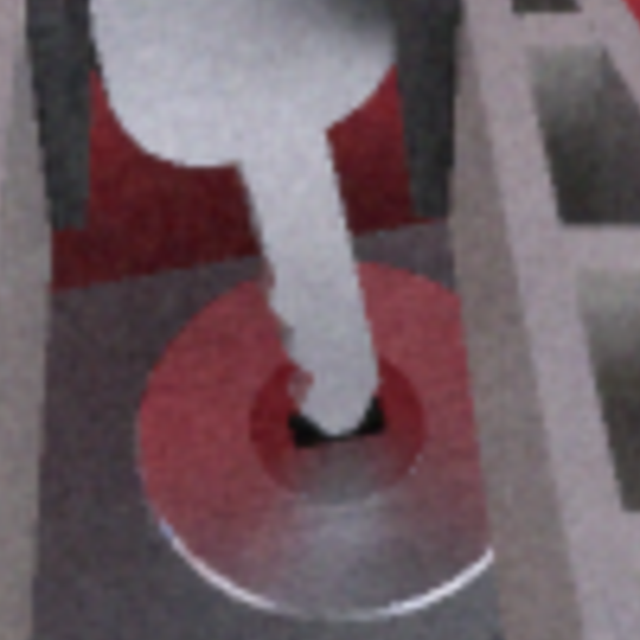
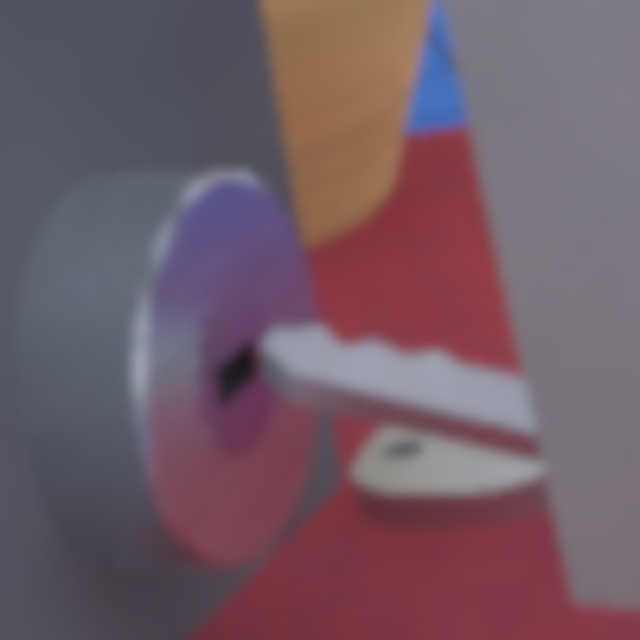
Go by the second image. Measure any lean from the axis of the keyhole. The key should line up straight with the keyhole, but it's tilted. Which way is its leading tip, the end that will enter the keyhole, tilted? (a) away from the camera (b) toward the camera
b
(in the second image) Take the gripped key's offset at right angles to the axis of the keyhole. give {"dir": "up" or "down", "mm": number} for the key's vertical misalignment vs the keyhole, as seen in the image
{"dir": "up", "mm": 1.4}
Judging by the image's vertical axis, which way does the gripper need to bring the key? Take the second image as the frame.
Down
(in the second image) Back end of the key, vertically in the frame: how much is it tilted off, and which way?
12°, down
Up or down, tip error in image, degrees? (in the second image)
Up 12°
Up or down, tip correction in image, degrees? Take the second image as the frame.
Down 12°
